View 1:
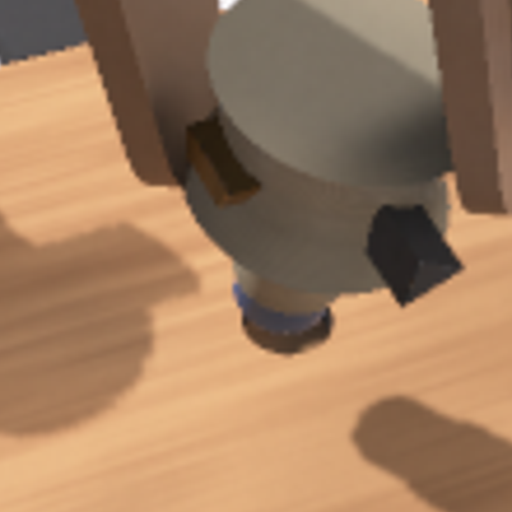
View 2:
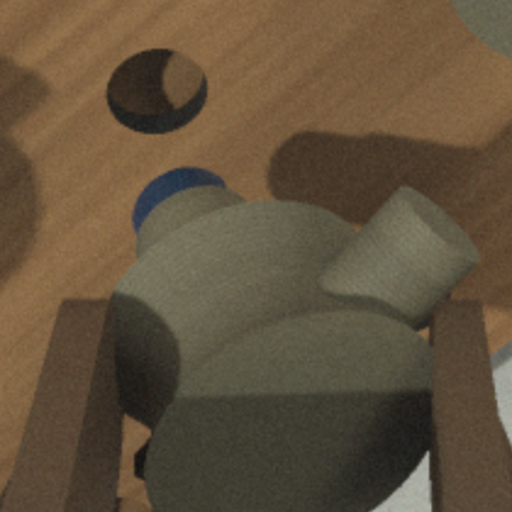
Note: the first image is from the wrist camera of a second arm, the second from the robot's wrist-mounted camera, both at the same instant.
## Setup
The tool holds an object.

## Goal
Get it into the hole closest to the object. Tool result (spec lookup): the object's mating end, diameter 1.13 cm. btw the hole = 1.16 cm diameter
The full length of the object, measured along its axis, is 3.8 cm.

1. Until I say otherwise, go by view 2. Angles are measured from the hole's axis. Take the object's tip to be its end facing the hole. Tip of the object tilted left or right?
Left
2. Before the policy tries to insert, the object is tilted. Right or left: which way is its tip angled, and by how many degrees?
Left, 10.9 degrees
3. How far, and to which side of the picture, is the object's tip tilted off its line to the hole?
10.9° to the left
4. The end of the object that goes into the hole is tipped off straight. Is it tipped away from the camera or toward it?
toward
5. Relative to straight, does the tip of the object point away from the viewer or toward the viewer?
toward
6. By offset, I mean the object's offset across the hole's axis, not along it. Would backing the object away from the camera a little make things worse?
Yes
